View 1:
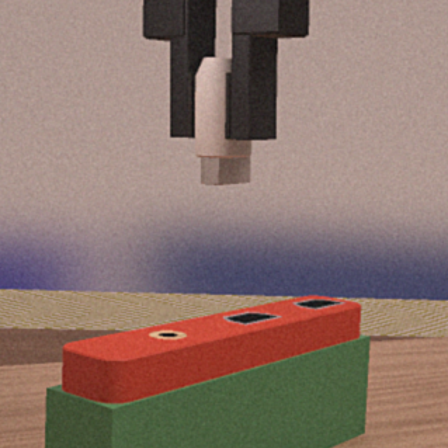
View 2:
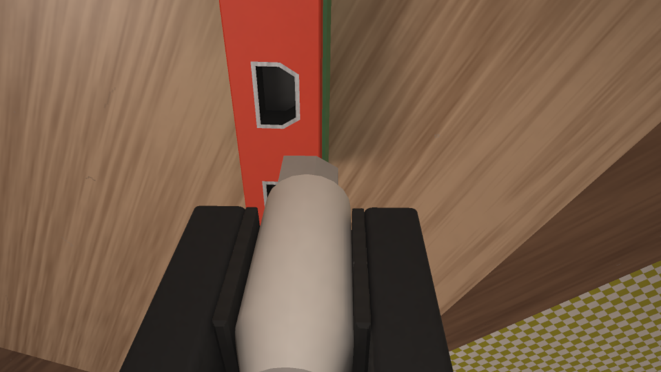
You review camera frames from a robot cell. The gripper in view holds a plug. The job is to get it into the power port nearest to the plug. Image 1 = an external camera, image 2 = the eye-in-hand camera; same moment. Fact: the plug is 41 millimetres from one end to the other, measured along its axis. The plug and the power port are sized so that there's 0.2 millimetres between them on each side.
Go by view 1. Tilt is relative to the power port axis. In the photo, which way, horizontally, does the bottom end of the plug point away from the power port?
Right

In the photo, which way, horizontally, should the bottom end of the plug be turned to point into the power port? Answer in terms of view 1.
Left

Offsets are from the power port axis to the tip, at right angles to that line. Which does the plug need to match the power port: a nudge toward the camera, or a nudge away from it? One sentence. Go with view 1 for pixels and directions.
It needs a nudge toward the camera.

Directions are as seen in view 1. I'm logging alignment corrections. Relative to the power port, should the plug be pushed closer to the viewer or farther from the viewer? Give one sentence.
It should be pushed closer to the viewer.

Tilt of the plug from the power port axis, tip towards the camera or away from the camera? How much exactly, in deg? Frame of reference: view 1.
1° away

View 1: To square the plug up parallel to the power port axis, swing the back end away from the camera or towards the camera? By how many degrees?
1° away

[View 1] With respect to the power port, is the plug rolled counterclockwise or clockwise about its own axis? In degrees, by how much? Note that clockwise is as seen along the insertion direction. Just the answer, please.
1° counterclockwise
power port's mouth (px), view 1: [249, 317]
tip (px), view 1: [223, 183]
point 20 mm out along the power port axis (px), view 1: [252, 257]
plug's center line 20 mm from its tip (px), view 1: [223, 122]
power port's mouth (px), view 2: [276, 97]
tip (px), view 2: [312, 193]
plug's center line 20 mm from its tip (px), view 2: [304, 270]
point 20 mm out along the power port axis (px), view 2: [265, 133]
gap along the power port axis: 4.4 cm
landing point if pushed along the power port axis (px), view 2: [323, 94]
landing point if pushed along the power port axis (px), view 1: [217, 312]

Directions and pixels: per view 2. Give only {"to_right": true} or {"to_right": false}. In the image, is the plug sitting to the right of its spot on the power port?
{"to_right": true}

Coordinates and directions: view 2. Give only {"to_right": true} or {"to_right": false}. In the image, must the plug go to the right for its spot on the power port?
{"to_right": false}

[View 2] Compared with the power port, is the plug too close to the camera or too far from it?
Too close
